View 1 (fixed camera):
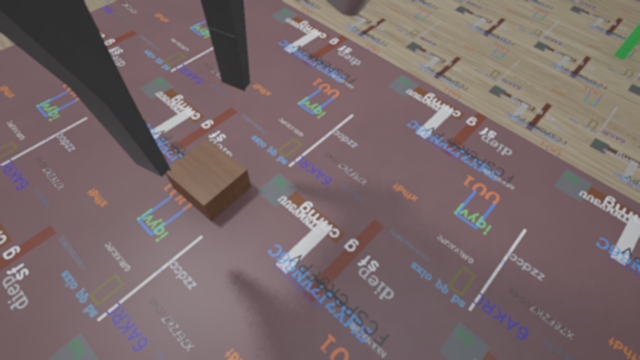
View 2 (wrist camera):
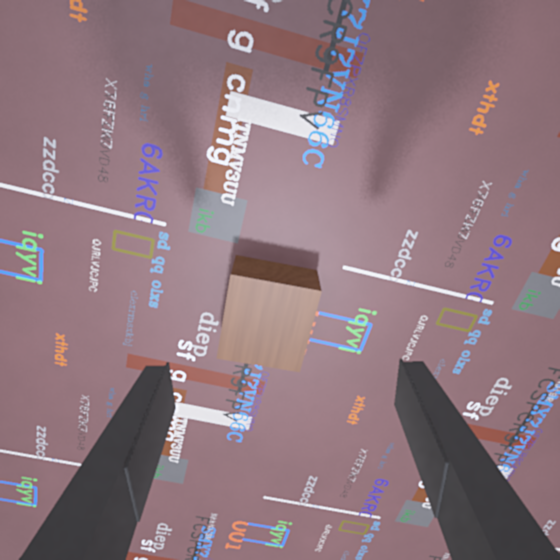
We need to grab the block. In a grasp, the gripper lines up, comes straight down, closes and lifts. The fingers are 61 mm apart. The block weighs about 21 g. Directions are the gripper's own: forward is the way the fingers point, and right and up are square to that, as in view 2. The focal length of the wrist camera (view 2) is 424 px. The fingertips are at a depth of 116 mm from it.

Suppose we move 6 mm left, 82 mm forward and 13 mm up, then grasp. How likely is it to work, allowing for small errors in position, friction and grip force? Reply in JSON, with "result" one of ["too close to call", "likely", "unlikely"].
{"result": "unlikely"}
